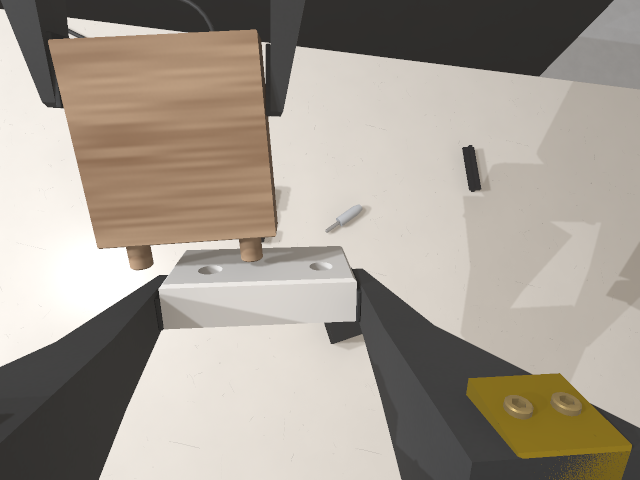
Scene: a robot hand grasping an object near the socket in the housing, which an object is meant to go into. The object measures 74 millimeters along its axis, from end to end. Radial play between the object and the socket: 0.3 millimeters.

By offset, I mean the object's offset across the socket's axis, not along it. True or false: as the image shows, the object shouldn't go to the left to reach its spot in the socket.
True

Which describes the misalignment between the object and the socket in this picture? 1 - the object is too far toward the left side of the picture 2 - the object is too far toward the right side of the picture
1

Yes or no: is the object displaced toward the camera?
No

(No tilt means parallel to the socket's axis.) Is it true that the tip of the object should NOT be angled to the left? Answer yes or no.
no

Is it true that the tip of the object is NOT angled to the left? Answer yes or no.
yes
